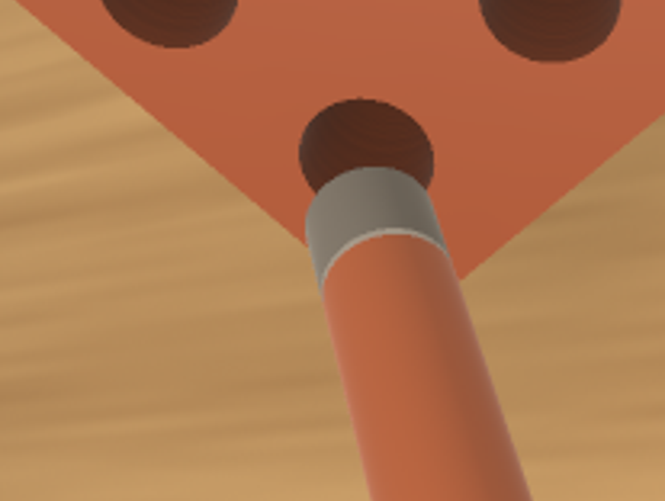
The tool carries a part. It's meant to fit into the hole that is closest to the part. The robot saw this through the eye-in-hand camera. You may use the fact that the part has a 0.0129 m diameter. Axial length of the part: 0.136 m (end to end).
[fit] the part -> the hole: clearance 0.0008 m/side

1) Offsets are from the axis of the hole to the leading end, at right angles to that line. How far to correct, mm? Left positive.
1.7 mm

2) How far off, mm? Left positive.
-1.7 mm

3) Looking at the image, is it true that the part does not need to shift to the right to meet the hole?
Yes

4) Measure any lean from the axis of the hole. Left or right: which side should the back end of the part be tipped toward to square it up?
Left

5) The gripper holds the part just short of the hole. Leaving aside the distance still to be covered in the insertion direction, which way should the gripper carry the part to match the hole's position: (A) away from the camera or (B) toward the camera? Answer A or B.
A
